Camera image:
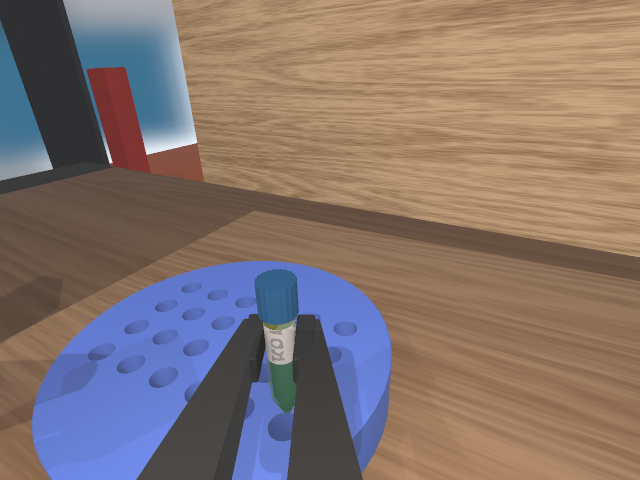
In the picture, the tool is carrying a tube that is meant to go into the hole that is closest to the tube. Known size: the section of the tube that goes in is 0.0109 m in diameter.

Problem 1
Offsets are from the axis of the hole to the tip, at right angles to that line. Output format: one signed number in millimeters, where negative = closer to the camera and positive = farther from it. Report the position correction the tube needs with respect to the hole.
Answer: -2

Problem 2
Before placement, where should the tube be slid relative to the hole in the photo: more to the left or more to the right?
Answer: It should be slid more to the left.

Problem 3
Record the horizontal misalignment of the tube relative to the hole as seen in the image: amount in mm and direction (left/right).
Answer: 2 mm right

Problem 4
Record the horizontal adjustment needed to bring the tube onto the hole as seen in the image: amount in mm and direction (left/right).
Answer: 2 mm left
